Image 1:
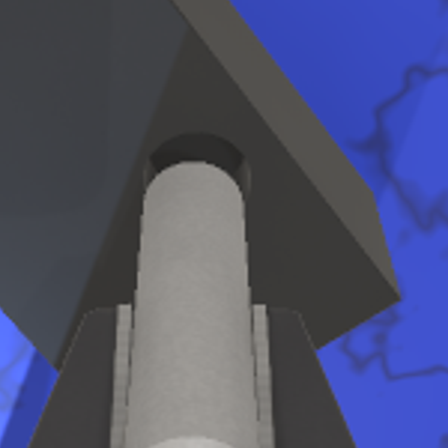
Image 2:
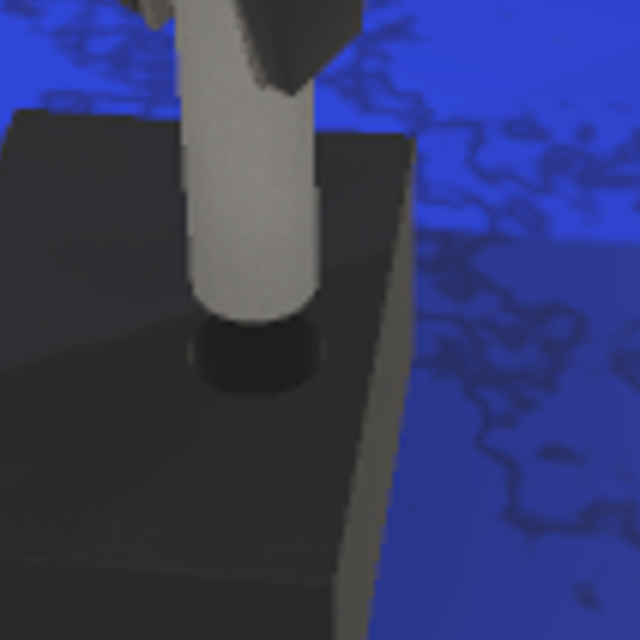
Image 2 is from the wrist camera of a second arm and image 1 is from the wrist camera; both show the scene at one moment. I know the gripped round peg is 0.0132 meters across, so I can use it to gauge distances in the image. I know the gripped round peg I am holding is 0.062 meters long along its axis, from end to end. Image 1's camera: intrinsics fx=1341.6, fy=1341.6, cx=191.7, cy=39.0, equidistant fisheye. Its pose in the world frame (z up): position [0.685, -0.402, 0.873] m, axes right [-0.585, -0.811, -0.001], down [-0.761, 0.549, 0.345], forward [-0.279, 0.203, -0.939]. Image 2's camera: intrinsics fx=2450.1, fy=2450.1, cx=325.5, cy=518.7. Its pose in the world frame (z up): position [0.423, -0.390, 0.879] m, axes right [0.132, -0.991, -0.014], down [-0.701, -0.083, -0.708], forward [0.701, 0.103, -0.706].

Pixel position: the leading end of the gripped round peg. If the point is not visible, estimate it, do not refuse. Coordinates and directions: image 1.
[193, 201]
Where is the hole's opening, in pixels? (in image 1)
[197, 181]
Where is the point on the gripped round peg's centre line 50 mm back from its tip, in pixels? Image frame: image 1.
[192, 425]
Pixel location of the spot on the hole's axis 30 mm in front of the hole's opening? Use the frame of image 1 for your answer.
[197, 293]
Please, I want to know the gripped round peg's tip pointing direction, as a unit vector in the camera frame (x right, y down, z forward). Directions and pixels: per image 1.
[0.00, -0.34, 0.94]
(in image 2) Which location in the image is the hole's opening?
[256, 349]
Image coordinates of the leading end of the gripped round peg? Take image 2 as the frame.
[255, 292]
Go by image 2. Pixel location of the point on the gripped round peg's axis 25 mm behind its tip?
[246, 94]
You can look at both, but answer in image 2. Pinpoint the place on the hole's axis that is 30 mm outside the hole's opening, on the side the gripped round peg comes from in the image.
[246, 119]
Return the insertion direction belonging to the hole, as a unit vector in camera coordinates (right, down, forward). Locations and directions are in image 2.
[0.01, 0.71, 0.71]
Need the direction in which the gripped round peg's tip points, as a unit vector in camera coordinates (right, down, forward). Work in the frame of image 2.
[0.01, 0.71, 0.70]
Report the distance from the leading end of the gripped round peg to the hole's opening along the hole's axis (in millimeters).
7.3 mm
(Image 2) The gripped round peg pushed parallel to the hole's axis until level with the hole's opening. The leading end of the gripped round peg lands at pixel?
[257, 344]
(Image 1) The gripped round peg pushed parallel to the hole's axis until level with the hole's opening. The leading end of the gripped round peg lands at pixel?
[193, 177]
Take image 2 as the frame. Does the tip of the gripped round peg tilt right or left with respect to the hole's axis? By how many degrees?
0 degrees
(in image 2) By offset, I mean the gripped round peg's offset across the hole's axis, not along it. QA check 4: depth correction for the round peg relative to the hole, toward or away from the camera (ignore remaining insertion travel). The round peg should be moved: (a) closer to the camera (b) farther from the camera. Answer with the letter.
a
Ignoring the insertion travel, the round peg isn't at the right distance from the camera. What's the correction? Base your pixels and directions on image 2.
Bring it closer to the camera.
